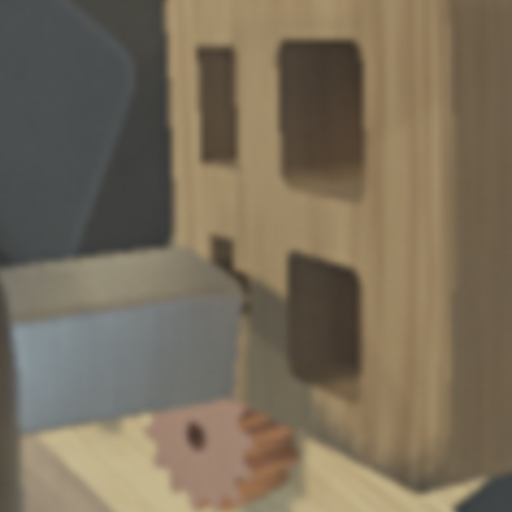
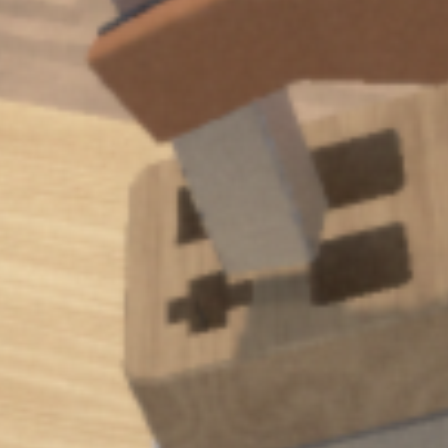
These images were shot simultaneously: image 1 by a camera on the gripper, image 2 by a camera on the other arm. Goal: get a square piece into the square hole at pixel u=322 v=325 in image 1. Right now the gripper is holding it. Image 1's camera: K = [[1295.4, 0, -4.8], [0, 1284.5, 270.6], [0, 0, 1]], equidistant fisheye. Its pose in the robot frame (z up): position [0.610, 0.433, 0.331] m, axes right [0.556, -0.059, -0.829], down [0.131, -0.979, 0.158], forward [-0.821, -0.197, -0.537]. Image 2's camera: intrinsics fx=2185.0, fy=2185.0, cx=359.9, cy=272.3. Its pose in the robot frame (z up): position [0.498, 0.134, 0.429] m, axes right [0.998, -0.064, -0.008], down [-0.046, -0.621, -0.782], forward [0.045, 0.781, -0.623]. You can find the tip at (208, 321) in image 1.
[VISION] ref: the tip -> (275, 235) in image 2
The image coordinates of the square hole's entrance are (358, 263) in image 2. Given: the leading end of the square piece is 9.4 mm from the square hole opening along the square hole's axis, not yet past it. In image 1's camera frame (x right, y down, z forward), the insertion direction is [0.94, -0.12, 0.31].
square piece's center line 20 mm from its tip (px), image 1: (51, 345)
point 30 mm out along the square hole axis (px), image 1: (82, 364)
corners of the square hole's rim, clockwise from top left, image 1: (286, 247), (361, 269), (360, 408), (287, 375)
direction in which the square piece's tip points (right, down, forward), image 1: [0.94, -0.12, 0.31]
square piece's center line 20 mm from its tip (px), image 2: (235, 131)
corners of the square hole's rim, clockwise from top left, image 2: (306, 244), (404, 219), (413, 283), (311, 309)
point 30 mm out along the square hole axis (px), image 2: (303, 108)
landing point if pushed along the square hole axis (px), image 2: (293, 282)
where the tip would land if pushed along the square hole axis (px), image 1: (276, 311)
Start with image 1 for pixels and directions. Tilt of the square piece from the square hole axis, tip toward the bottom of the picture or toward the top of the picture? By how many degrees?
0 degrees
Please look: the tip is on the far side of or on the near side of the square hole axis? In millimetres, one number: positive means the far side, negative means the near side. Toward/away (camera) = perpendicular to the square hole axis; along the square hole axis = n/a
10.1
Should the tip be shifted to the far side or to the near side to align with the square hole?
near side
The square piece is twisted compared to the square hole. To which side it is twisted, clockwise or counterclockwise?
Clockwise
